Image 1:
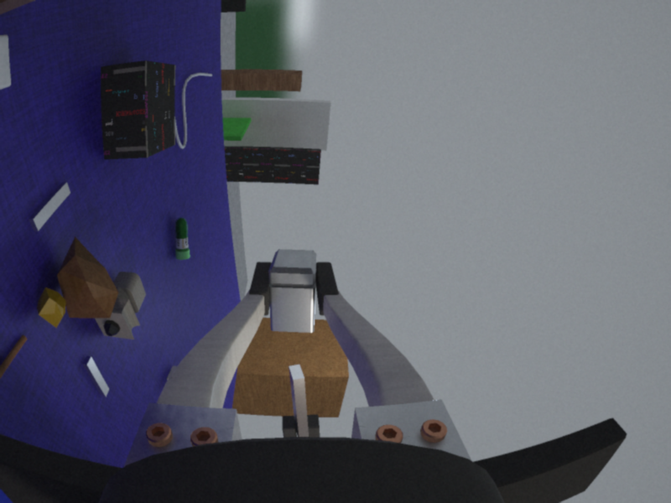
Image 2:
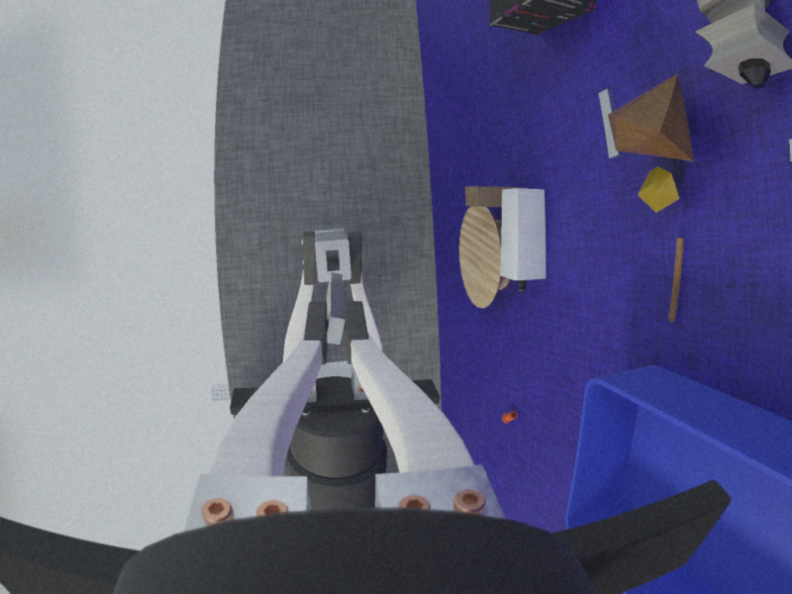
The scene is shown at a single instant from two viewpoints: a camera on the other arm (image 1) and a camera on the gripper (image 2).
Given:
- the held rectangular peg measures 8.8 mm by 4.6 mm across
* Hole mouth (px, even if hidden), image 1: [294, 317]
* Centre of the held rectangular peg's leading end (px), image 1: [296, 371]
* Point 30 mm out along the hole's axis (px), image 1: [294, 377]
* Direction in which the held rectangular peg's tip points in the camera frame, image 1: [0.00, -0.93, -0.38]
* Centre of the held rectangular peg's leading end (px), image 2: [334, 283]
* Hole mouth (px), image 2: [333, 261]
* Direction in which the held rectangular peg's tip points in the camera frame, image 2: [-0.14, -0.37, 0.92]
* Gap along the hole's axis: 25.9 mm
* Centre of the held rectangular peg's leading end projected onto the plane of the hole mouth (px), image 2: [331, 262]
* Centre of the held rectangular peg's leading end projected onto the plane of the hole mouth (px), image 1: [295, 318]
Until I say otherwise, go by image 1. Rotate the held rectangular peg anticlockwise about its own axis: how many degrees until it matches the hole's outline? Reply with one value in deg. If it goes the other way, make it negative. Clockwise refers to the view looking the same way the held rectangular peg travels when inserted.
16
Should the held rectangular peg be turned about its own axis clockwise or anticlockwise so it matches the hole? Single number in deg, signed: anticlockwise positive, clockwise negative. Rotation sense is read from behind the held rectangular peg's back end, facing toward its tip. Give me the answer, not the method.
16
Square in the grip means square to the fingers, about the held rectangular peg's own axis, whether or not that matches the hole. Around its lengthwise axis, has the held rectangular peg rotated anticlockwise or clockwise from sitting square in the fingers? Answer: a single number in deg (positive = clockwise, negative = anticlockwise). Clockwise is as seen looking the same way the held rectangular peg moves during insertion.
12
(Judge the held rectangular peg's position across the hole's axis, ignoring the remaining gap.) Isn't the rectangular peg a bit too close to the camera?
Yes
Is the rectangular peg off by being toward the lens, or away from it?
Toward the lens, 0.9 mm.
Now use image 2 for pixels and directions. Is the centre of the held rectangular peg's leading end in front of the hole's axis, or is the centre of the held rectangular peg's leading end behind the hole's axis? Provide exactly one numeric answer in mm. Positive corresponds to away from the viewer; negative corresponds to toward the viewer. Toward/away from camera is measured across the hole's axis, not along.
0.8
